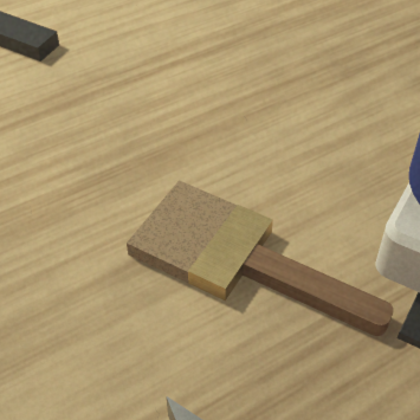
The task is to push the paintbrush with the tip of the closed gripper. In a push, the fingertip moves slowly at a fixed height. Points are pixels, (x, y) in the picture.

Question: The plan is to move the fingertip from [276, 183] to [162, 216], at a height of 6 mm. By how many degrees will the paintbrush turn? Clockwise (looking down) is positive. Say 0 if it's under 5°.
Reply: -20

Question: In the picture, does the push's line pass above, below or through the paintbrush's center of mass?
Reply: Above it

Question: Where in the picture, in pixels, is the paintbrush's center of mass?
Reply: [237, 253]

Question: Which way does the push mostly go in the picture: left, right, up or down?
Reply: left
